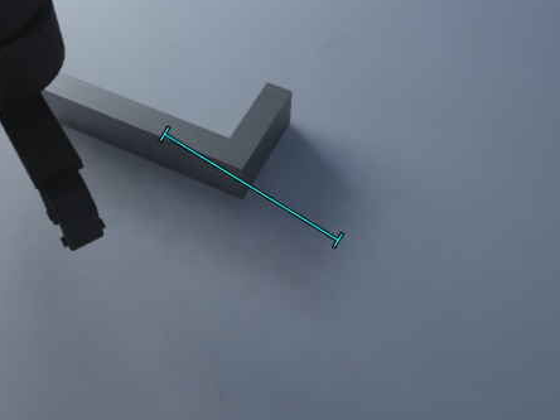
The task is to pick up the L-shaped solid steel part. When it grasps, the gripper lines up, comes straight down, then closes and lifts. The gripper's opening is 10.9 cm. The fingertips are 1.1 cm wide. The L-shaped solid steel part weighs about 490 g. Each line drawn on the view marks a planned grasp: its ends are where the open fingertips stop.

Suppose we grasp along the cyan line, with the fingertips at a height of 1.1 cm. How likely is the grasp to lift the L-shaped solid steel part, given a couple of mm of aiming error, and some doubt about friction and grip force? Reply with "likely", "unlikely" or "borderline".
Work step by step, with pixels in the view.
Open fingertips: (164, 134) and (338, 240)
Way in: a finger hits the L-shaped solid steel part at (152, 121).
Answer: unlikely
